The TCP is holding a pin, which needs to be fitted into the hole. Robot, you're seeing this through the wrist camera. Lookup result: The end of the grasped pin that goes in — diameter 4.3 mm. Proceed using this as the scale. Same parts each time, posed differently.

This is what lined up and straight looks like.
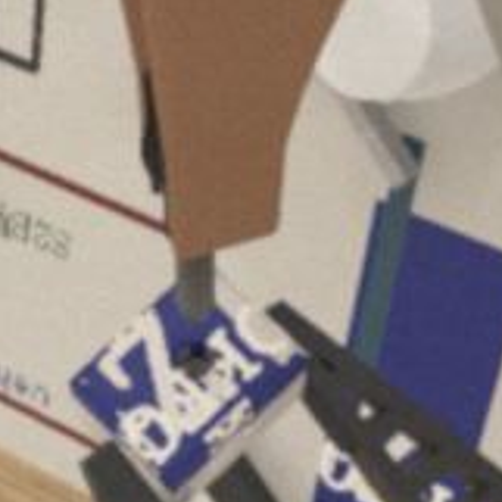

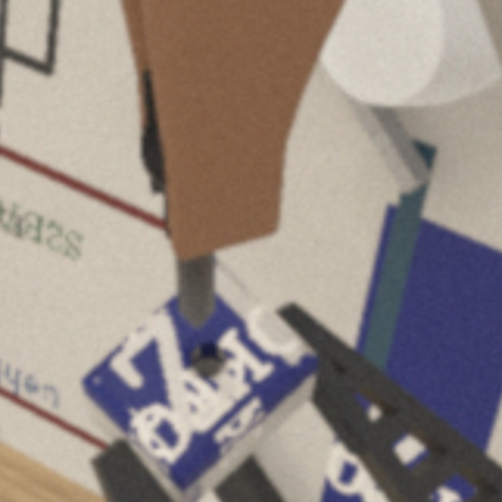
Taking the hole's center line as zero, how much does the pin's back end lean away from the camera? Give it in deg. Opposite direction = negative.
0.6
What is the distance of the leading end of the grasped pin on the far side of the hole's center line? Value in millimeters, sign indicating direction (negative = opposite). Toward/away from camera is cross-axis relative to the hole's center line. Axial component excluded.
-1.2
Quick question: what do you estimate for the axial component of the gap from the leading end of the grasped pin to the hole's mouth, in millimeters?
12.9 mm

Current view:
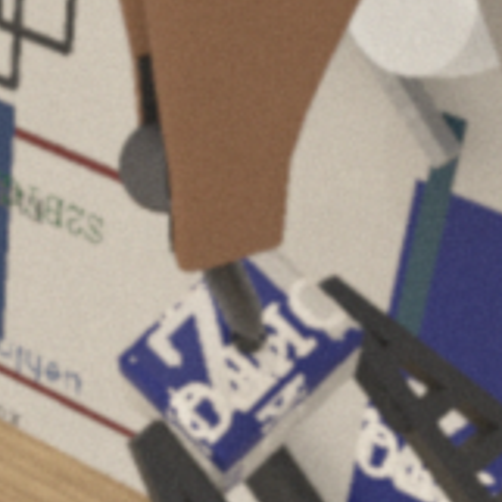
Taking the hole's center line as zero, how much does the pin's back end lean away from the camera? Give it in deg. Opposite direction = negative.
1.0
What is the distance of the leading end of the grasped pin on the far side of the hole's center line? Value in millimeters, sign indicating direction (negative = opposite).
-2.7
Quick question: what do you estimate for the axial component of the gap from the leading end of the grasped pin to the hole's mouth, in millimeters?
5.5 mm

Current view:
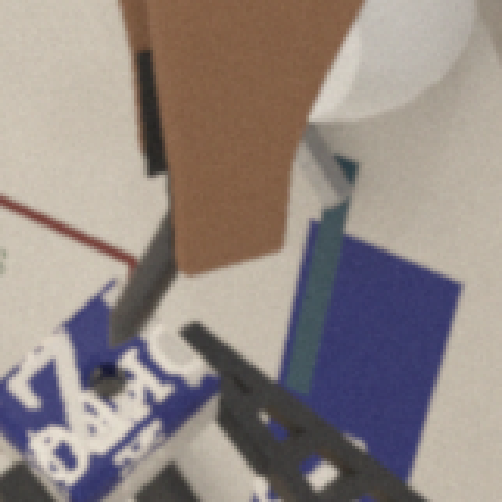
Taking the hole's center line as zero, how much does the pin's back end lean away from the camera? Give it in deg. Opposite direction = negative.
4.9
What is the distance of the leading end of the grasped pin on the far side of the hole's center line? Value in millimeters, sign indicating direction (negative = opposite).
-0.8
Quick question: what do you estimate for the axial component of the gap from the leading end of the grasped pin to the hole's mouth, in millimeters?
11.9 mm

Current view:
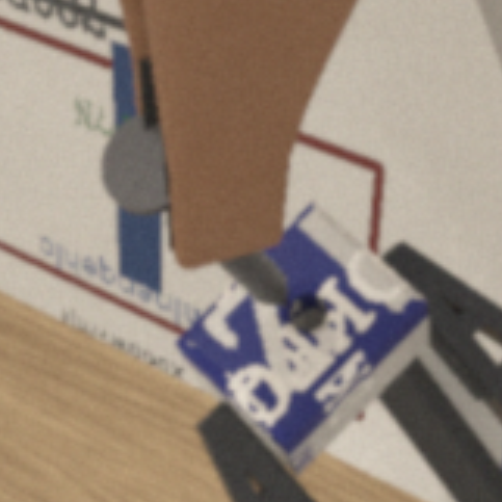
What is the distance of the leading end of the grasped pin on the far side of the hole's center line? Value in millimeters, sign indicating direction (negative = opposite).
0.9
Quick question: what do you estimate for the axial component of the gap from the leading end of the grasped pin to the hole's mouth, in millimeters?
1.5 mm

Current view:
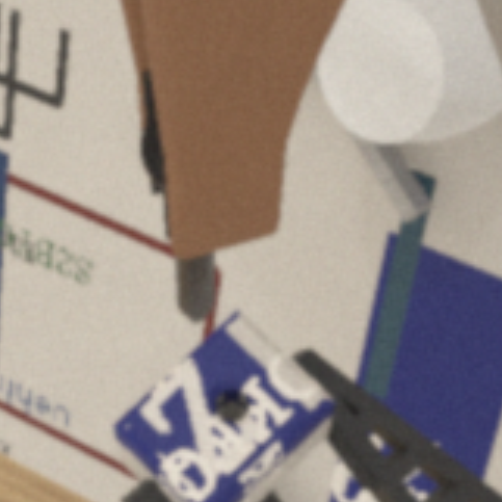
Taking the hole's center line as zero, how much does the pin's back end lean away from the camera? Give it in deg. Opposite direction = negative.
0.0
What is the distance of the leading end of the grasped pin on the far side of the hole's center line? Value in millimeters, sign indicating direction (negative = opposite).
0.1
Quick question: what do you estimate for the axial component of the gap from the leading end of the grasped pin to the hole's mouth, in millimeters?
27.3 mm

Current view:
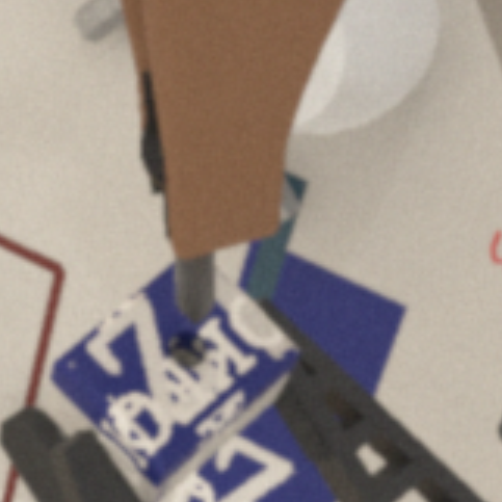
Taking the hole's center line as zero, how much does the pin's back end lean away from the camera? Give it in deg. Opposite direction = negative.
-5.7
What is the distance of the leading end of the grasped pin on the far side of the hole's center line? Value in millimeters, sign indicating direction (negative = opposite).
1.7
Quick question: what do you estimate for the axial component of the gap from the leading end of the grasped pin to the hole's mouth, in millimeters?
2.9 mm
